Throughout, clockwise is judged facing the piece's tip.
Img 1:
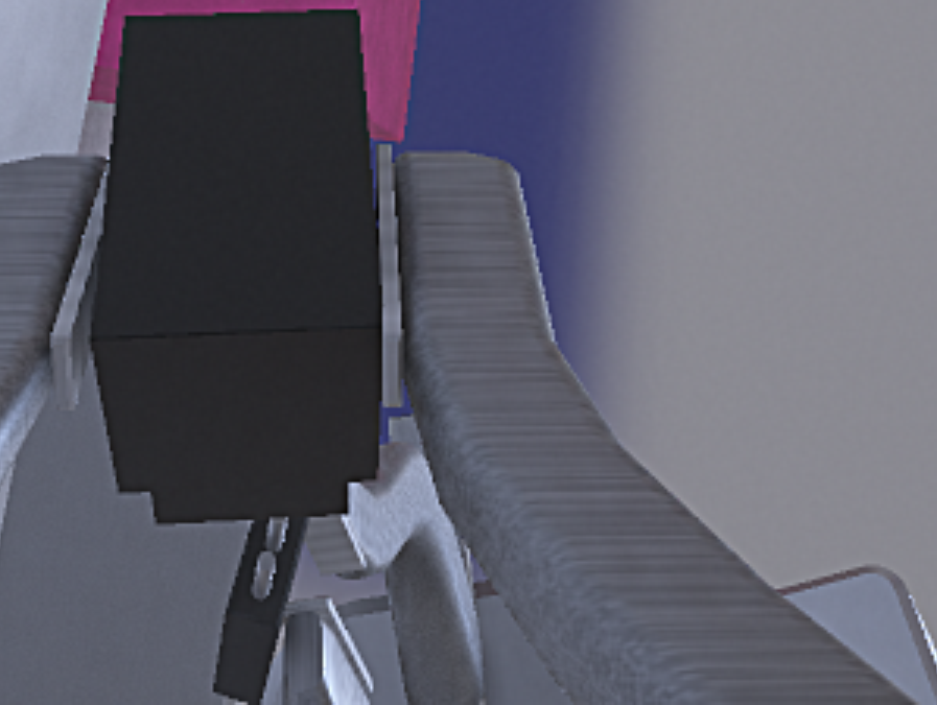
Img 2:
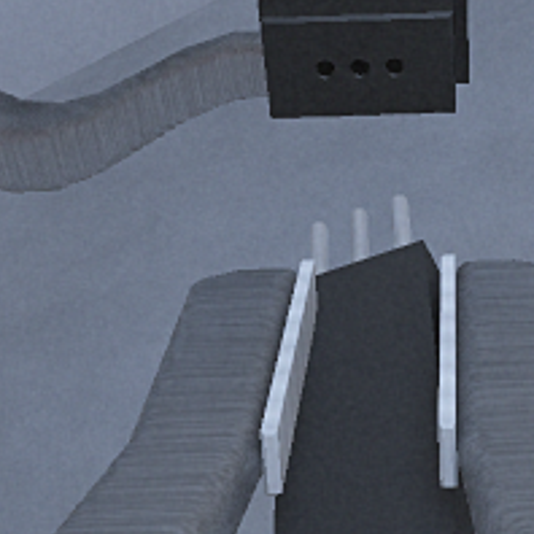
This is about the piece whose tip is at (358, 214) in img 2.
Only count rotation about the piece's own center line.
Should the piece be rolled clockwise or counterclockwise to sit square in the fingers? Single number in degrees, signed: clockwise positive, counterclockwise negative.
-17
